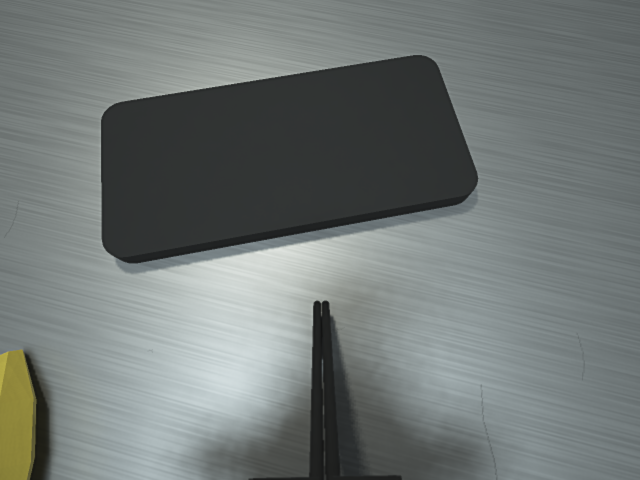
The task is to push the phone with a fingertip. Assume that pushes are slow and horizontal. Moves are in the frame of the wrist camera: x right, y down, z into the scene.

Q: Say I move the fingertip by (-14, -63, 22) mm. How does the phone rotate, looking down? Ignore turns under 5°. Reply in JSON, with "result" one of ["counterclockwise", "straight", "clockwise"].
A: {"result": "straight"}

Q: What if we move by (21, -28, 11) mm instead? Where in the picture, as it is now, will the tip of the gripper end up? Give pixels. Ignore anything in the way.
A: (371, 247)

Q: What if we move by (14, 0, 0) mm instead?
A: (356, 318)

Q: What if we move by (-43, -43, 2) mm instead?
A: (214, 210)
